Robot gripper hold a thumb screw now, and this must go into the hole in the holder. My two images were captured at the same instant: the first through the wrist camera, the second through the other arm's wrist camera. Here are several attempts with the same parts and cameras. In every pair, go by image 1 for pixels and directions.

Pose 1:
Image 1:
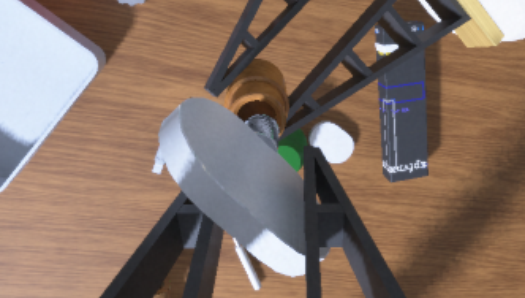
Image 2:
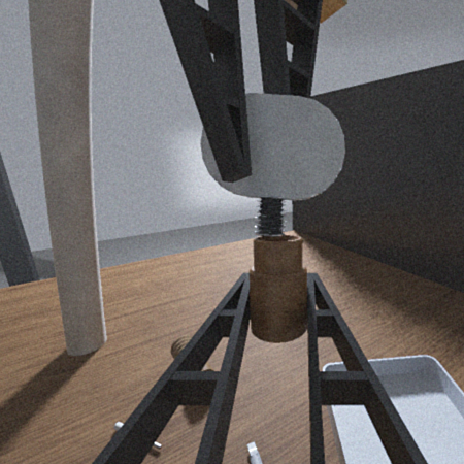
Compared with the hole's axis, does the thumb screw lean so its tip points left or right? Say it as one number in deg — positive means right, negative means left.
5.0

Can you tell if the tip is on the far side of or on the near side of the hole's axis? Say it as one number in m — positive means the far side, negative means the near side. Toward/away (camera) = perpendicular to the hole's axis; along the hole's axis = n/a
0.002

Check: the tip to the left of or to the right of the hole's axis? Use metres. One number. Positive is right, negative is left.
0.001

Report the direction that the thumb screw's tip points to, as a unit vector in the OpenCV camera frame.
[0.01, -0.31, 0.95]

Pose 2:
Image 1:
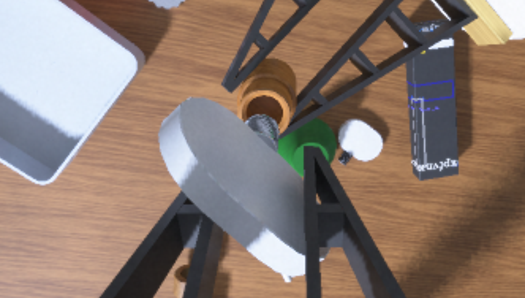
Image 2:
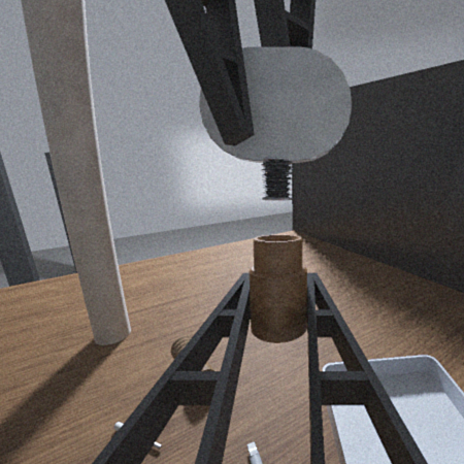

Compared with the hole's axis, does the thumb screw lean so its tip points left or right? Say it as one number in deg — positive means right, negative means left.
0.0

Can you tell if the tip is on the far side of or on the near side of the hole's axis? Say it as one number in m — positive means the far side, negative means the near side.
0.000

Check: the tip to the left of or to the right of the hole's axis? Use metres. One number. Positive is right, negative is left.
0.000

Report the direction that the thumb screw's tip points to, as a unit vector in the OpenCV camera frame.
[0.01, -0.31, 0.95]
